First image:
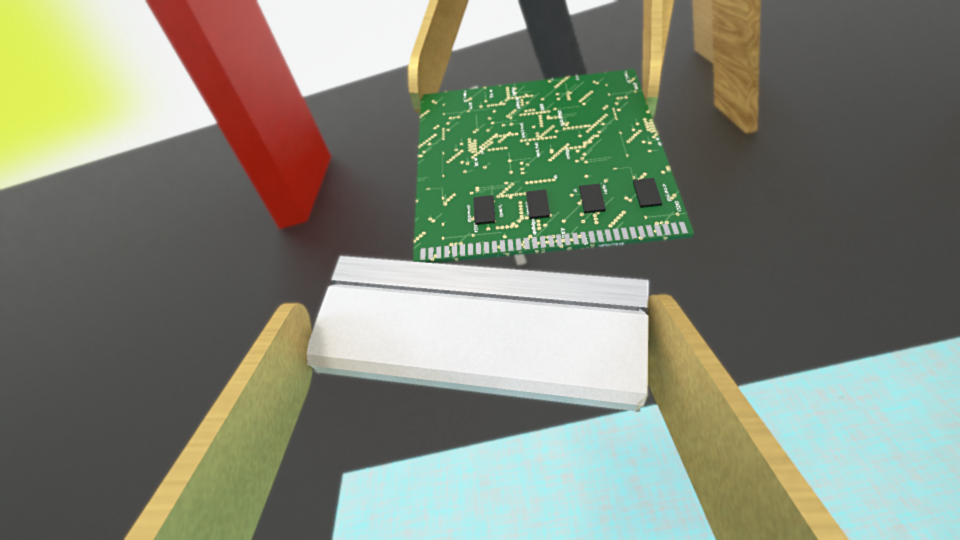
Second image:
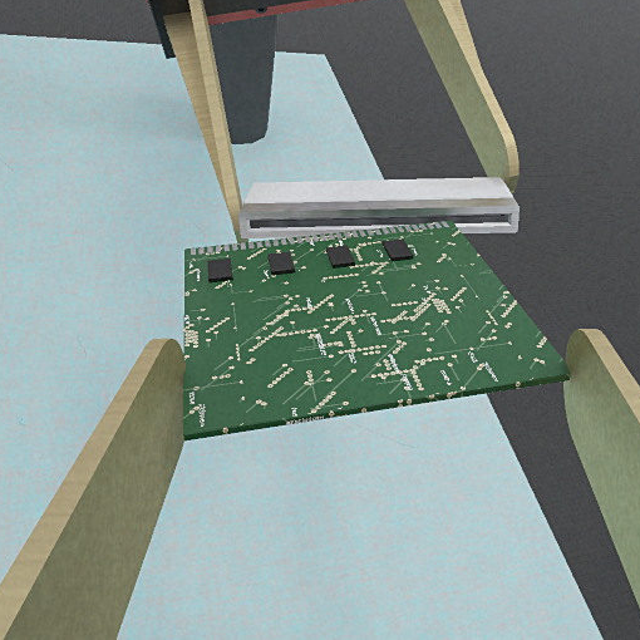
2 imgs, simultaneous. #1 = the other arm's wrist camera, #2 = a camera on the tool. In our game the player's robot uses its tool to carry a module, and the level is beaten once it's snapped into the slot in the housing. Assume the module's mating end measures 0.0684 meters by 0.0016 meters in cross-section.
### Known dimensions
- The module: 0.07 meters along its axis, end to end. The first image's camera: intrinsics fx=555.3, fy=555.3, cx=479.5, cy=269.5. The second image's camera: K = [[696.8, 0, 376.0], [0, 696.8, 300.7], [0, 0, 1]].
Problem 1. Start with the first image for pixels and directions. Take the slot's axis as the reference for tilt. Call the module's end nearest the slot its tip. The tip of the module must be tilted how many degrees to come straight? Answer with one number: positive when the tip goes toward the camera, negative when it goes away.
-6°
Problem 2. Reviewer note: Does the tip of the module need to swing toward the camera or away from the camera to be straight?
The tip needs to swing 6° away from the camera.
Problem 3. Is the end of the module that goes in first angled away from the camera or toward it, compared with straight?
toward
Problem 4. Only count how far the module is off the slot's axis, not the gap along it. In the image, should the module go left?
Yes
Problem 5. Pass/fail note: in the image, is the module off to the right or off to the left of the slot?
Off to the right
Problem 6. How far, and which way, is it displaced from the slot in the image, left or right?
14 mm right
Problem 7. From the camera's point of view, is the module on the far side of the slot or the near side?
The near side
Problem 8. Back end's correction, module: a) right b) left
a
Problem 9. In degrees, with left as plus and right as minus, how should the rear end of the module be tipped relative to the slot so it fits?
-12°
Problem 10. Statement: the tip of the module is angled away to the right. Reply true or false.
true
